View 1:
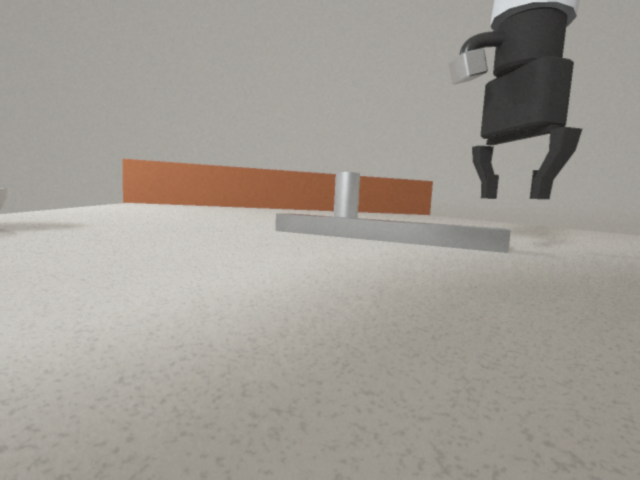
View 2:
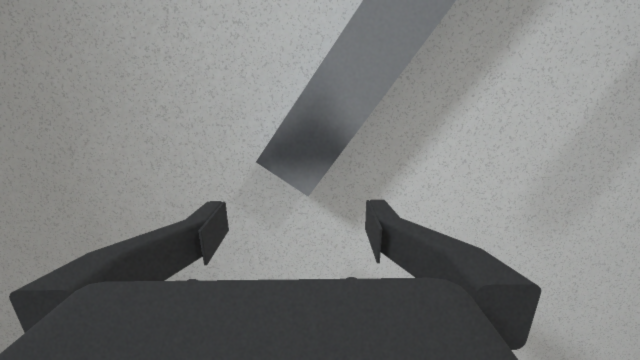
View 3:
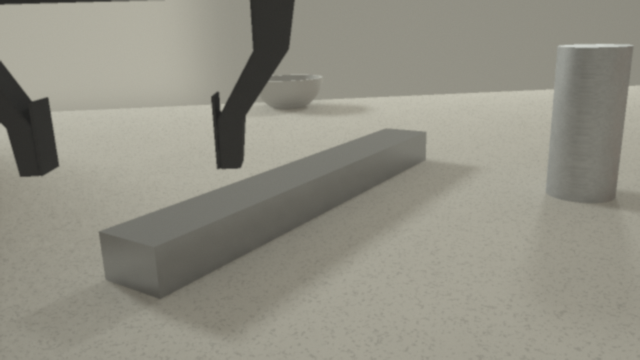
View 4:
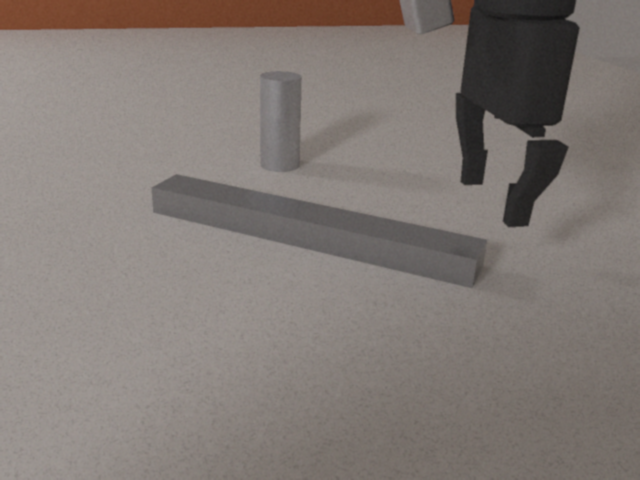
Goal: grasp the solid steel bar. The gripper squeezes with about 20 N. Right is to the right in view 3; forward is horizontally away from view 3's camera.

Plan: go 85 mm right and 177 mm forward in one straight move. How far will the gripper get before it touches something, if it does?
All the way
